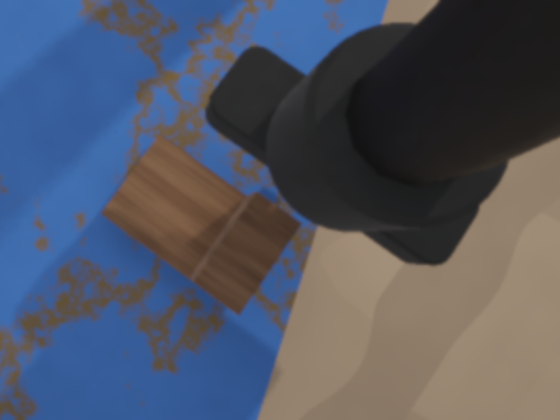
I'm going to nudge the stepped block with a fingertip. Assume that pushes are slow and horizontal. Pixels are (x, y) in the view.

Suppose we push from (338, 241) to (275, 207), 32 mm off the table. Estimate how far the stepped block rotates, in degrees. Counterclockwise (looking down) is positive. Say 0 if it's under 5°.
18
